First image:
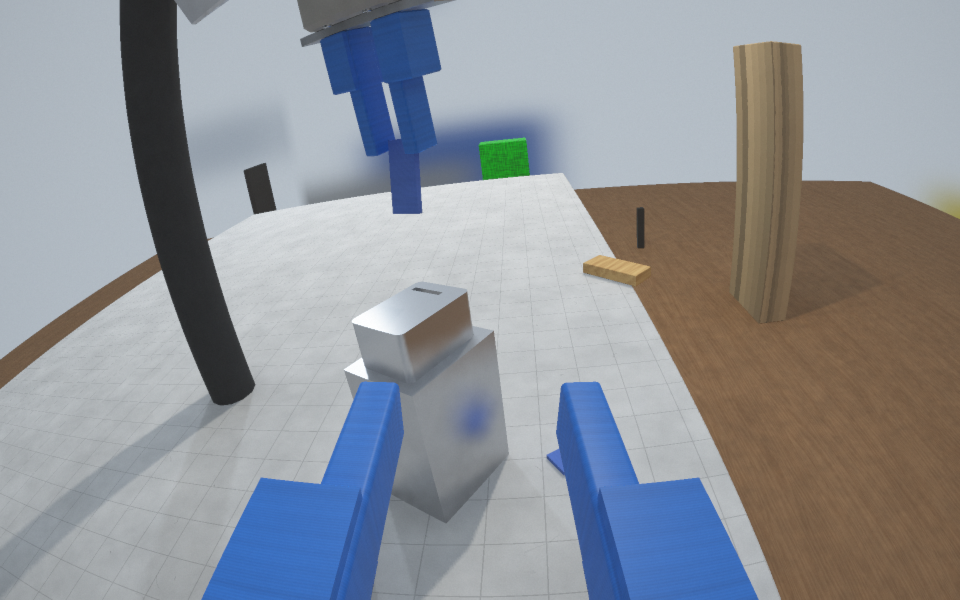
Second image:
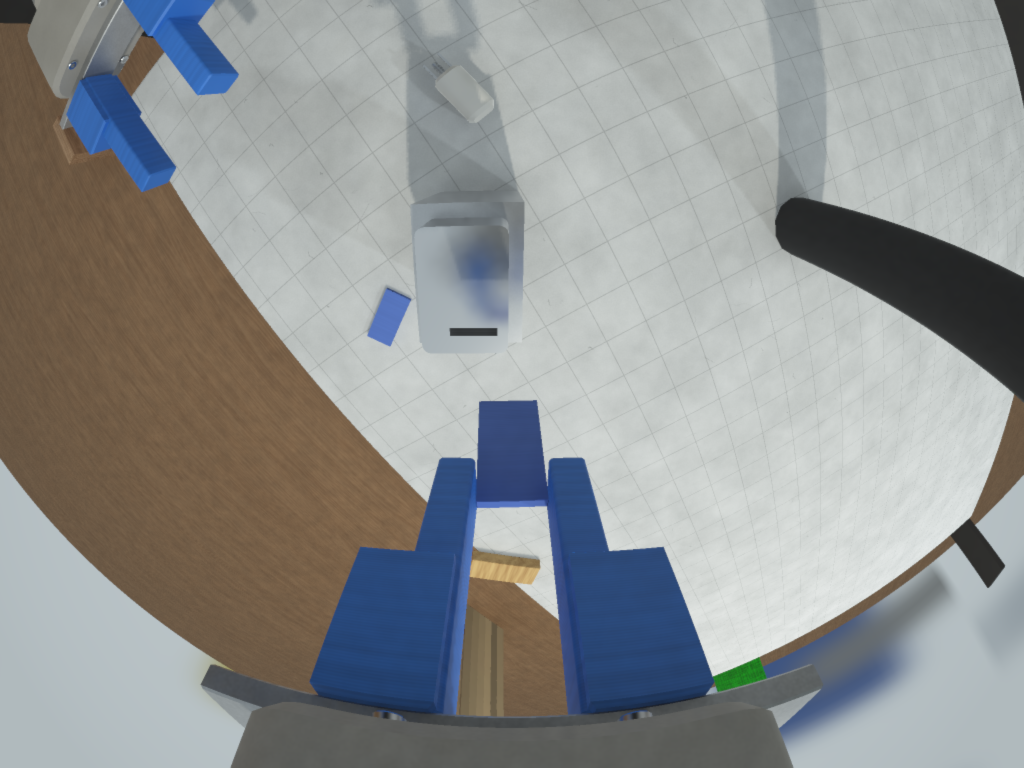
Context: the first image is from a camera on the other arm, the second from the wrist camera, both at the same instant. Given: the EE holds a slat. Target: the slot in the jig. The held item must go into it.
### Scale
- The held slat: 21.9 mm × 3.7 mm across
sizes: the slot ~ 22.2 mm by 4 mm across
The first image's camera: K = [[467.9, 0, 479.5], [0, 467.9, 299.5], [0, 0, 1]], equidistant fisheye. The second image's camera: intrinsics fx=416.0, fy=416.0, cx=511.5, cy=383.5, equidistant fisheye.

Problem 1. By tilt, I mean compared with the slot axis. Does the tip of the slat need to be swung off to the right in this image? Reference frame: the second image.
Yes.
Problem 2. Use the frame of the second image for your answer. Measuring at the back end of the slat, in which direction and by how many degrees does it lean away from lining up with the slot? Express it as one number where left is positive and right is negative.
-2°
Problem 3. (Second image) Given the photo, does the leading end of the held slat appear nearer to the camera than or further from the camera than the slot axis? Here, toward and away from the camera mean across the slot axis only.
Further
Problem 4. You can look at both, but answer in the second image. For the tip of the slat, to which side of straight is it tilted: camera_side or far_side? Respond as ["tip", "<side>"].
["tip", "camera_side"]
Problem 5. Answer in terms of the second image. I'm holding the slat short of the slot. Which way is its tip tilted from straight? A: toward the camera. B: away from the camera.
A
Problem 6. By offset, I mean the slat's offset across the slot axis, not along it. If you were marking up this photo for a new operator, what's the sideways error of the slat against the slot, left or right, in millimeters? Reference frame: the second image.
Right, 17 mm
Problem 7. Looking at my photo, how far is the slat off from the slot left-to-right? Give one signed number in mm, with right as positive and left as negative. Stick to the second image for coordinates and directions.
+17 mm
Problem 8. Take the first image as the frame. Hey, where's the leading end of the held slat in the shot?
(407, 213)
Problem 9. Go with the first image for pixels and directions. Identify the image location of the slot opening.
(426, 291)
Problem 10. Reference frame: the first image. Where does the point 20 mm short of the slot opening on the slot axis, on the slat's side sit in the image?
(421, 260)
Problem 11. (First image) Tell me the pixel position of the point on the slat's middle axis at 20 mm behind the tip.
(405, 181)
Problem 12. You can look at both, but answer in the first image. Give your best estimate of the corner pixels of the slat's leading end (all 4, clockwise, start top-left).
(392, 213), (396, 213), (422, 213), (418, 214)
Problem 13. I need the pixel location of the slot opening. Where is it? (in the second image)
(473, 331)
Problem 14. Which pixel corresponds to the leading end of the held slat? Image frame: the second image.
(508, 404)
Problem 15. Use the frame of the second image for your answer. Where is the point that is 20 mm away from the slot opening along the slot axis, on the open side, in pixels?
(470, 350)
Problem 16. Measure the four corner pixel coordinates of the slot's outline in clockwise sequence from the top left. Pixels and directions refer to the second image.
(449, 328), (497, 327), (497, 335), (450, 336)
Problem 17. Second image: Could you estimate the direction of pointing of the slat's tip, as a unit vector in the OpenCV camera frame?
[-0.04, -0.63, 0.78]
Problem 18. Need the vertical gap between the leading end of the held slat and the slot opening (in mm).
45 mm
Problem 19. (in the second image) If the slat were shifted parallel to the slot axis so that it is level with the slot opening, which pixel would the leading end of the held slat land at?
(507, 353)
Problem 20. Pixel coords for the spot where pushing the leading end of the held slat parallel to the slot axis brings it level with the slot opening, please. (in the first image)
(419, 281)
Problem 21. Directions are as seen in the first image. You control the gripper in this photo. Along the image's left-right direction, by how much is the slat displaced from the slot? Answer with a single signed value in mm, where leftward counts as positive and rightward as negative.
+3 mm
